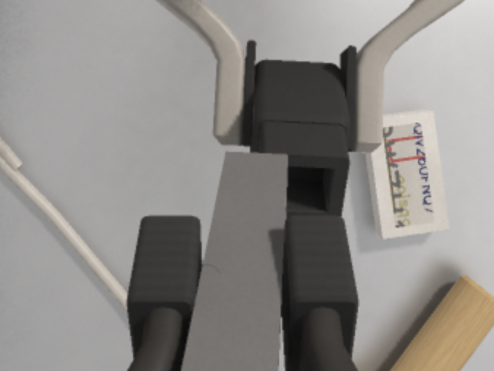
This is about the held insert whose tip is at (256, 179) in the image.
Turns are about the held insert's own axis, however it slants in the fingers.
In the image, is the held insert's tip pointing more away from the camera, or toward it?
Away
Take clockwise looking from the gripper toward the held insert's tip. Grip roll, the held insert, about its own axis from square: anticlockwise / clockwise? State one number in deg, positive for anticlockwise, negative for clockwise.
-0.3
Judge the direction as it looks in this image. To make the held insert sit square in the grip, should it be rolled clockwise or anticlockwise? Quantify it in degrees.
0.3 degrees anticlockwise
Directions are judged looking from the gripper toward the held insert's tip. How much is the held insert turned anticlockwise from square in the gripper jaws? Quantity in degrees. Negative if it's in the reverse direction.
-0.3
